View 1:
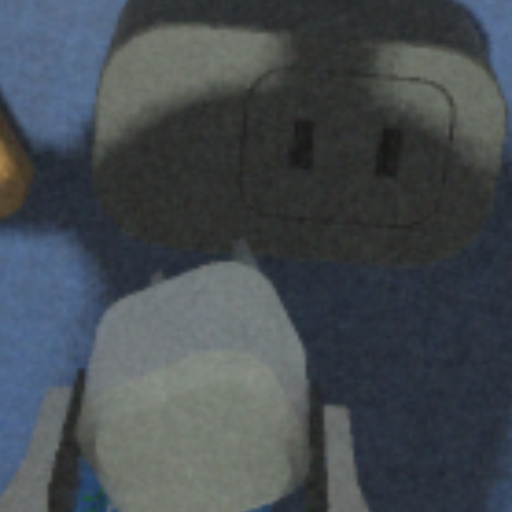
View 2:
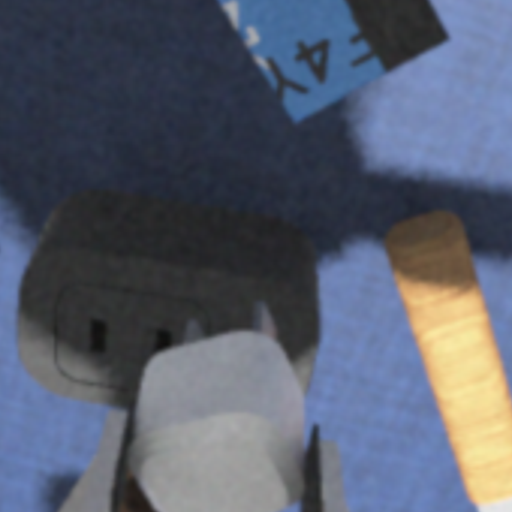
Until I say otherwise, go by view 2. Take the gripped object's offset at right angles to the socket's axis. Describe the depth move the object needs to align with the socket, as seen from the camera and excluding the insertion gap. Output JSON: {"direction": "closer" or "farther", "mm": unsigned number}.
{"direction": "farther", "mm": 16.1}
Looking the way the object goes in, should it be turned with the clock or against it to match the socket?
With it
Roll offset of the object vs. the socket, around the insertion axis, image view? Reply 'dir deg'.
ccw 29
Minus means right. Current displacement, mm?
-18.0 mm
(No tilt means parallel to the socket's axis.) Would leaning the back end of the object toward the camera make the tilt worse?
No
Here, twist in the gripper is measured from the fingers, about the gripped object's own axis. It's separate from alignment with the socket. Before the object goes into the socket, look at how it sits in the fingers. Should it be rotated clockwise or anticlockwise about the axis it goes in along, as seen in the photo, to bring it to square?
It should be rotated clockwise.
